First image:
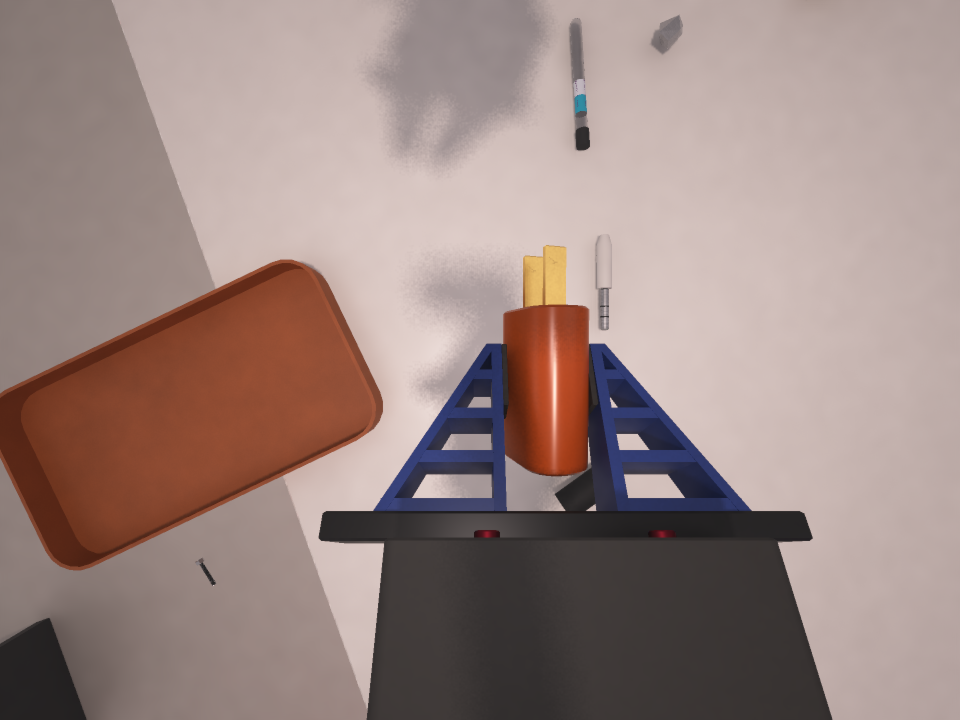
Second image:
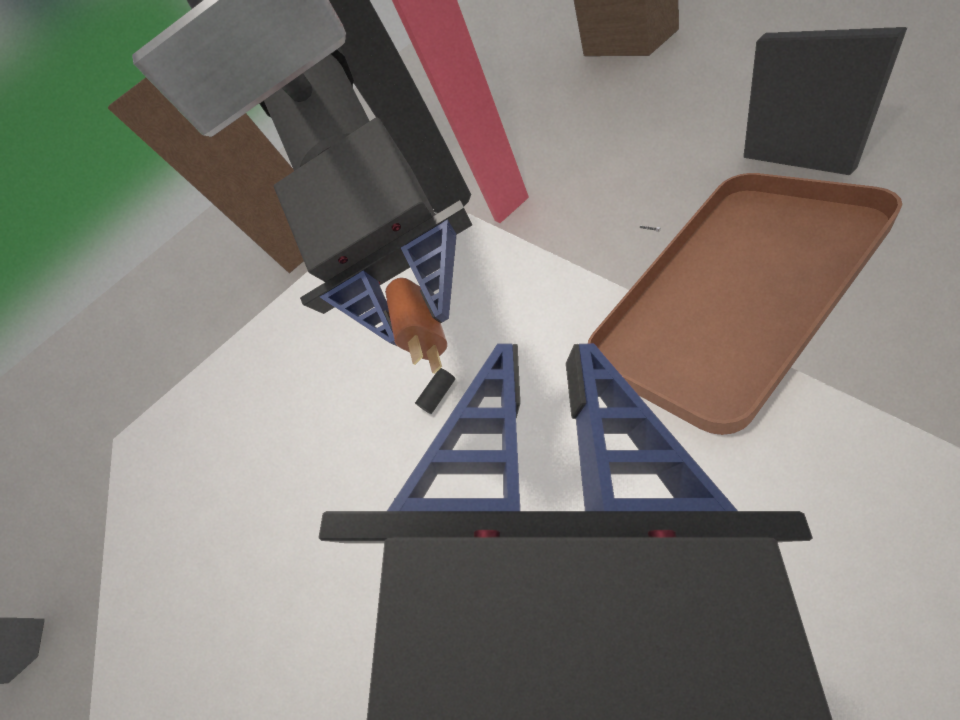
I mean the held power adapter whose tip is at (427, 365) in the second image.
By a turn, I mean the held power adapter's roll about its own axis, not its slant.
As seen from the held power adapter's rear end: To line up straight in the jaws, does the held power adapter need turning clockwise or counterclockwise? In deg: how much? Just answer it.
19° counterclockwise
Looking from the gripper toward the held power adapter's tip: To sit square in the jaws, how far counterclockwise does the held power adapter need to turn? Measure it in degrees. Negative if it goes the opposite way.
19
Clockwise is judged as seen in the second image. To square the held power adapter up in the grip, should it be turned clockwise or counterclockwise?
Clockwise
